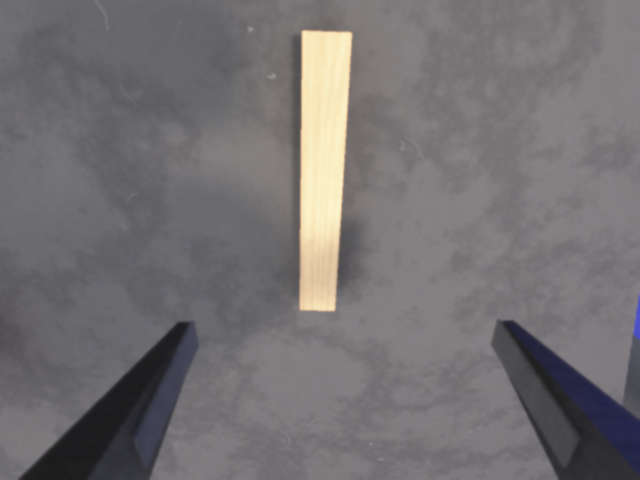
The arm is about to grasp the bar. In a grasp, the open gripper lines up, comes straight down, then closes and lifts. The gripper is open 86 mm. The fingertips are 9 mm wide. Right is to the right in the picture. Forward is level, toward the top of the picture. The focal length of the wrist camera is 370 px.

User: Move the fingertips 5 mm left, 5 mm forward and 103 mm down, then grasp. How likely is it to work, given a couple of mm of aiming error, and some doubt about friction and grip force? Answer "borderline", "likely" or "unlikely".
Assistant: borderline
